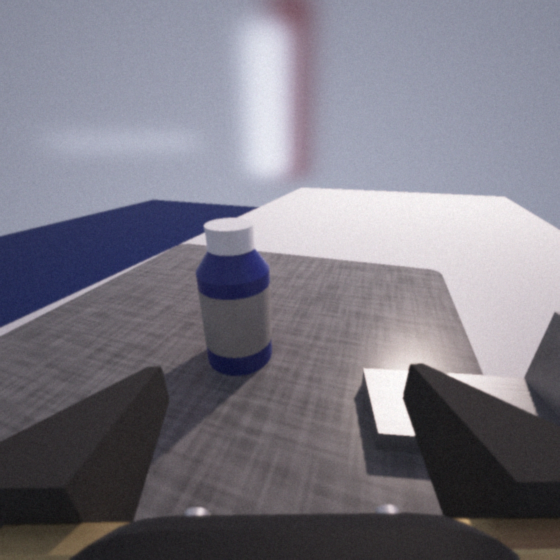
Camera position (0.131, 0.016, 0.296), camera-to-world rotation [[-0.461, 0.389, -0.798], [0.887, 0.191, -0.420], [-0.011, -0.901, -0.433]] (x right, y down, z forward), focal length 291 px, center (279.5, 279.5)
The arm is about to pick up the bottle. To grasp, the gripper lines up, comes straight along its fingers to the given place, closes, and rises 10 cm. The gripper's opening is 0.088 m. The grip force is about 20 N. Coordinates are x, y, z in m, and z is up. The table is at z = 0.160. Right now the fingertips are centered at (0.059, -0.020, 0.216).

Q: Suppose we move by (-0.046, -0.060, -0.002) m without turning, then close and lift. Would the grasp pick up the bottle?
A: No

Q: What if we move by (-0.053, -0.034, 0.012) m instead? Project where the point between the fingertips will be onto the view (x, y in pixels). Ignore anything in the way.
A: (272, 278)

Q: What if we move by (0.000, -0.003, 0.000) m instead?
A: (279, 379)

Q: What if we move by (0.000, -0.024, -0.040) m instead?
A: (238, 428)
